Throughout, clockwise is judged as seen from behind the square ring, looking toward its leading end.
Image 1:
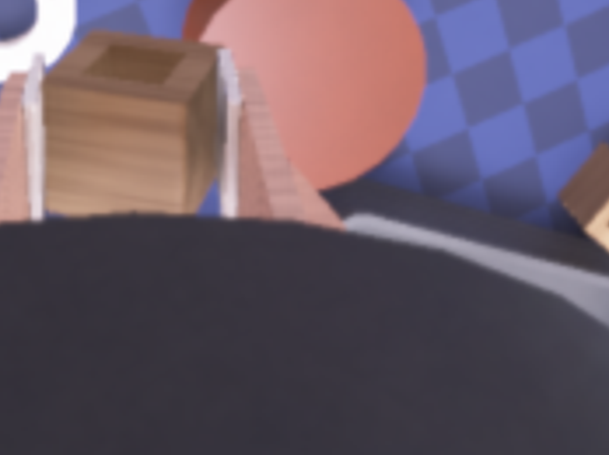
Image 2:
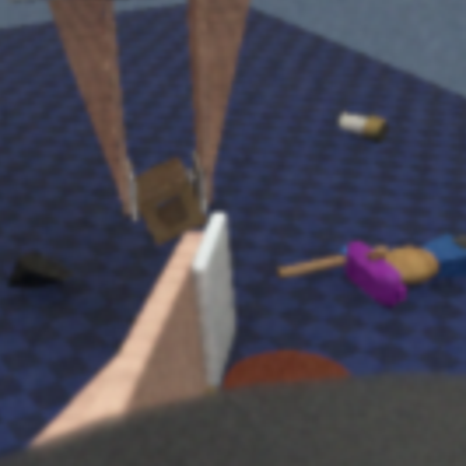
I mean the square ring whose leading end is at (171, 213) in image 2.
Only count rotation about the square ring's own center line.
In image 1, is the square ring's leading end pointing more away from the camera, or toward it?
Away

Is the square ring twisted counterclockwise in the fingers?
No
